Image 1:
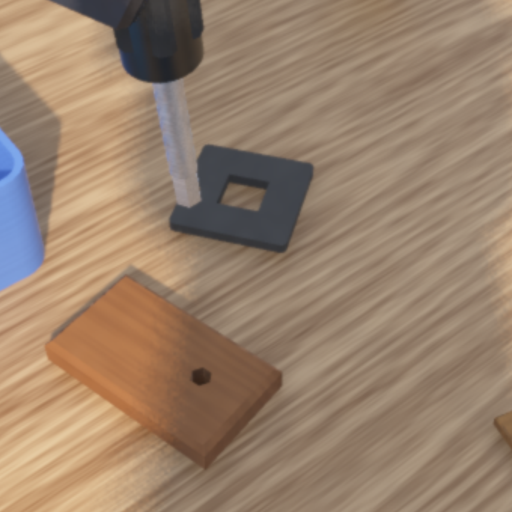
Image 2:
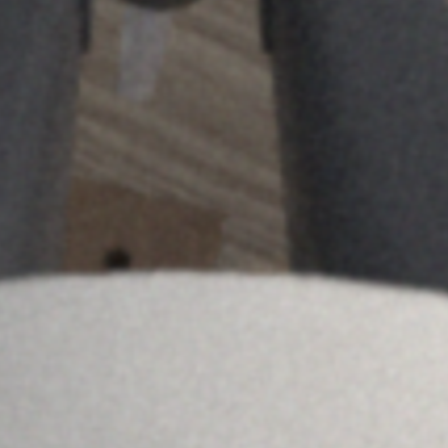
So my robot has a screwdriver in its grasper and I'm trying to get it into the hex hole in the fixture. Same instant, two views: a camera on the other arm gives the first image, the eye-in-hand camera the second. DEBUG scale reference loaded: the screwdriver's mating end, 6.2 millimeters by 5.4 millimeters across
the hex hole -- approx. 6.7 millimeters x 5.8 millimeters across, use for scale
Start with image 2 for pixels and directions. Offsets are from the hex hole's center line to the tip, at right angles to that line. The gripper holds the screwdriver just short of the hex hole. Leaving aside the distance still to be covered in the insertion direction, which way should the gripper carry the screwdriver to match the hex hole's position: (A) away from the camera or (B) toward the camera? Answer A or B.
B
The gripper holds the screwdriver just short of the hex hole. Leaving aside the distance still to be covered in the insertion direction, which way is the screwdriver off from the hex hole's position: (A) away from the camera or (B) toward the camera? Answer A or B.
A
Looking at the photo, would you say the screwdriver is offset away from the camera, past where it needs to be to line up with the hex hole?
Yes
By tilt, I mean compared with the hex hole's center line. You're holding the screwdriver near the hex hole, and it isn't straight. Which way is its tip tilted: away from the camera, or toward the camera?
away
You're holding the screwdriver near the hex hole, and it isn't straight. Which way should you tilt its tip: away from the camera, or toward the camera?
toward
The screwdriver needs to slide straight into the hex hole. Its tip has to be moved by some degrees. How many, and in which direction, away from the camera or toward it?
1.9 degrees, toward the camera.
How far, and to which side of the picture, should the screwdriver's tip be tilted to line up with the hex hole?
5.4° to the right
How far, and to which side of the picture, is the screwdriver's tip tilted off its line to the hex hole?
5.4° to the left
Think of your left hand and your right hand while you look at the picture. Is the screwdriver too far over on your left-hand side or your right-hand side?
It's too far over on the right-hand side.
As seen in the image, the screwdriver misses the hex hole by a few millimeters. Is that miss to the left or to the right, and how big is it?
To the right, 5.7 mm
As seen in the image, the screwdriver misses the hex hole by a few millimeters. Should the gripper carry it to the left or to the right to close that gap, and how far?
To the left, 5.7 mm
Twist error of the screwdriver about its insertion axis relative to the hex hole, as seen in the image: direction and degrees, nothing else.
counterclockwise 14.5°
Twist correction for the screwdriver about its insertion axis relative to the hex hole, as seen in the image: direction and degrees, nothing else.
clockwise 14.5°
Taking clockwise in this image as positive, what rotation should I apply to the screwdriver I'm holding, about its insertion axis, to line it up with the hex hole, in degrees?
+14.5°
